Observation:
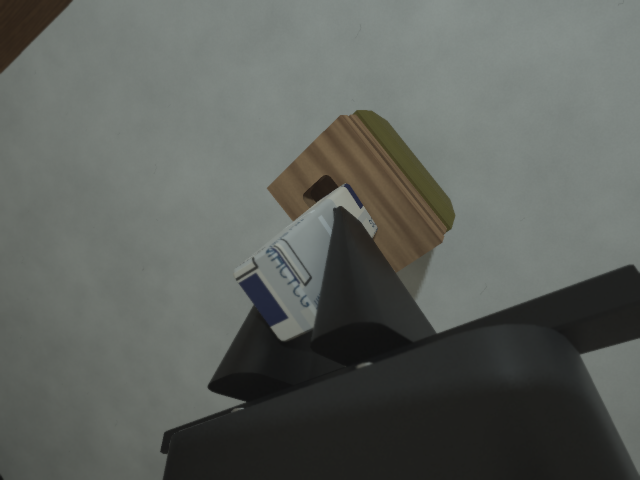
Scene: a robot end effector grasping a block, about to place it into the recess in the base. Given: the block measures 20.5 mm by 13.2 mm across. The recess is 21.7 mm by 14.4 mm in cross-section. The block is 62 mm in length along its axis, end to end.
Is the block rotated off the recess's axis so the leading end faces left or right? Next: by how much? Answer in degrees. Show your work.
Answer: Leading end at (349, 214)
50 mm back along its center line: (296, 275)
If it were straight, that would be at (284, 262)
The difference has a component of 10.9 px right
At about 3.73 px/mm, that's 10.9 / 3.73 = 2.9 mm
Its tail end leans asin(2.9 / 50) = 3° that way, so its leading end points left
Final answer: left, 3°
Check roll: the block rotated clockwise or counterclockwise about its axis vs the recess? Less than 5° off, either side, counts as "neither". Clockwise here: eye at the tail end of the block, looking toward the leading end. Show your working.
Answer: Across its leading end, its midline runs from (334, 192) to (363, 236)
Matched to the recess, that would run from (332, 194) to (366, 234)
So it's rolled about 7° clockwise
Final answer: clockwise
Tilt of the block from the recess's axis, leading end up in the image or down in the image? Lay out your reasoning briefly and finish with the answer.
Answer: Leading end at (349, 214)
50 mm back along its center line: (296, 275)
If it were straight, that would be at (284, 262)
The difference has a component of 11.2 px down in the image
At about 3.8 px/mm, that's 11.2 / 3.8 = 2.9 mm
Its tail end leans asin(2.9 / 50) = 3° that way, so its leading end points up in the image
Final answer: up
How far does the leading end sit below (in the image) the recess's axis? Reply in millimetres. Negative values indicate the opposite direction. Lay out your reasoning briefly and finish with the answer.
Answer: Leading end at (349, 214), recess at (331, 207)
Gap along the axis ≈ 1.0 mm
Pushed straight in, it lands at (350, 213)
Its miss has a component of 4.3 px down in the image
Scale that way ≈ 2.68 px/mm
Offset = 4.3 / 2.68 = 1.6 mm
Final answer: 1.6
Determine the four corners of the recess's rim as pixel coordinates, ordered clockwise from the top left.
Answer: (300, 196), (326, 172), (364, 219), (336, 241)
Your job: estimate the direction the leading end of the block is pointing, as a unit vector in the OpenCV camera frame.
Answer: [0.33, -0.36, 0.88]
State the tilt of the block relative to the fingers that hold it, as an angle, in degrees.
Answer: 35°
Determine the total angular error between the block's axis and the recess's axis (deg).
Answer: 5°
